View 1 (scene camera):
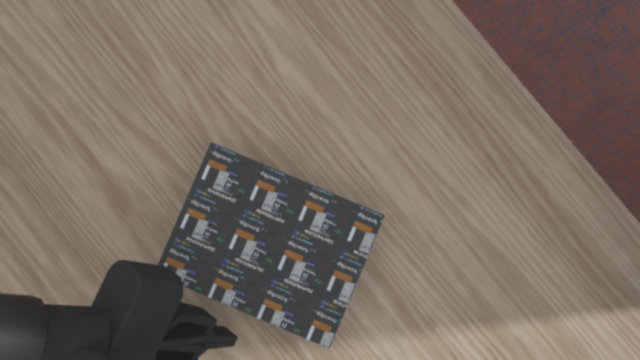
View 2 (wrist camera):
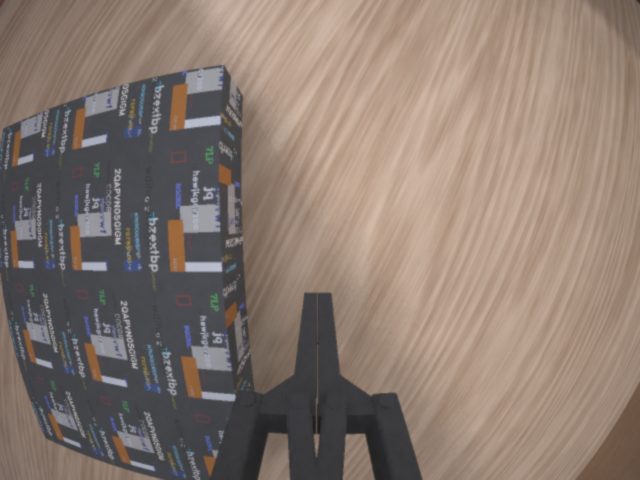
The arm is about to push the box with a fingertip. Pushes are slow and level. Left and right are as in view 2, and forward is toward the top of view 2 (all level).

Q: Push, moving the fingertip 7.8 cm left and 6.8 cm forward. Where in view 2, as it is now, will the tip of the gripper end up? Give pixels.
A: (144, 152)

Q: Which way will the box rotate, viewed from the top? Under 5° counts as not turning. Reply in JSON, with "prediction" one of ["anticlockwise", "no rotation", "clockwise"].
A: {"prediction": "anticlockwise"}
